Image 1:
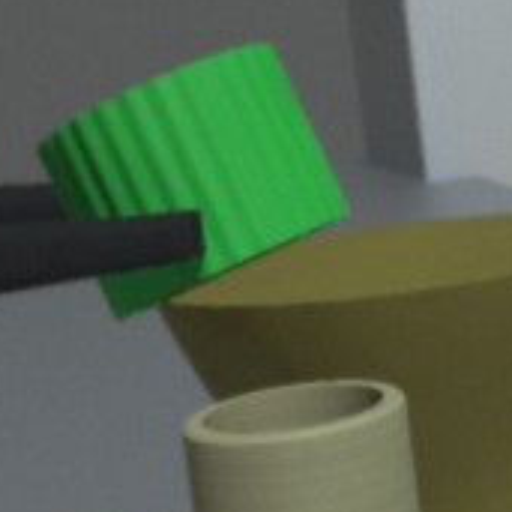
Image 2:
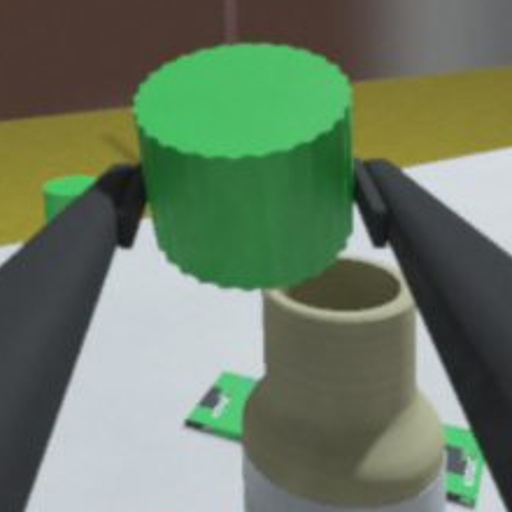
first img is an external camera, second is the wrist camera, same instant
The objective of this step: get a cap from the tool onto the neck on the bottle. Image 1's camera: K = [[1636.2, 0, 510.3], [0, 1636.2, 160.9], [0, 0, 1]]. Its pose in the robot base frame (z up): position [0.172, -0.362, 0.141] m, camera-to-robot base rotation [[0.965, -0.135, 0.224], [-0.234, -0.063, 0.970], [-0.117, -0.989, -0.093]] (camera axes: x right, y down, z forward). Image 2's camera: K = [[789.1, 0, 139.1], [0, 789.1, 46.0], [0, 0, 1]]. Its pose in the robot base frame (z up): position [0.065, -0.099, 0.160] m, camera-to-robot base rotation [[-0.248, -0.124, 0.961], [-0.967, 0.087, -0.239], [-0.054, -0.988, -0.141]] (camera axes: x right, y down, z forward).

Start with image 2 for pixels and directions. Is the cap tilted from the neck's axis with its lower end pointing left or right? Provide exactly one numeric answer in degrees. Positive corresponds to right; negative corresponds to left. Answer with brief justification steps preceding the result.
Lower end at (251, 218)
20 mm back along its center line: (242, 118)
If it were straight, that would be at (247, 102)
The difference has a component of 3.4 px left
At about 6.29 px/mm, that's 3.4 / 6.29 = 0.5 mm
Its top leans asin(0.5 / 20) = 1° that way, so its lower end points right
Final answer: 1

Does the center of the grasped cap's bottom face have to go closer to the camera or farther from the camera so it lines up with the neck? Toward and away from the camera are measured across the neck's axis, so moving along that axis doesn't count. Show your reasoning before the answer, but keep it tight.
Image 2: lower end at (251, 218), neck at (336, 282)
Image 1: lower end at (235, 266), neck at (293, 407)
Let g be the gap along the axis, d the offset away from image 2's camera, and s the offset to the right in image 2
s ≈ -14.3 mm
In image 2 it looks 9.6 mm out along the axis: 0.91 g + 0.42 d + 0.02 s = 9.6
In image 1 it looks -5.1 mm across the axis (right is positive): 0.94 d - 0.35 s = -5.1
Solving: g = 15.8 mm, d = -10.8 mm
Final answer: farther

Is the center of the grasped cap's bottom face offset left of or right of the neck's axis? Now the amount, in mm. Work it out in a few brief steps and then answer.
Lower end at (251, 218), neck at (336, 282)
Gap along the axis ≈ 15.8 mm
Pushed straight on, it lands at (254, 307)
Its miss has a component of 82.9 px left
Scale that way ≈ 5.82 px/mm
Offset = 82.9 / 5.82 = 14.2 mm
Final answer: 14.2 mm left

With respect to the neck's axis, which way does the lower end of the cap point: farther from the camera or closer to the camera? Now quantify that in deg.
19 degrees farther
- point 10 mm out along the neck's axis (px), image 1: (283, 327)
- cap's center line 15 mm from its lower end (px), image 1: (186, 163)
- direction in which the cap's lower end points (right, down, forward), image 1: [0.43, 0.90, -0.01]
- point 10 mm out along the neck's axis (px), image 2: (335, 229)
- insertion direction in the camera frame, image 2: [0.05, 0.99, 0.14]
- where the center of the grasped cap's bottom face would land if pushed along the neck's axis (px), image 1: (251, 384)

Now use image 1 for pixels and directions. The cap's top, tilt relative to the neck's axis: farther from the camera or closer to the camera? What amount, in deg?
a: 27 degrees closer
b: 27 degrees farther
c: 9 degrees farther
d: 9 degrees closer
c

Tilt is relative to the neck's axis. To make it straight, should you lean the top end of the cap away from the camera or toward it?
toward
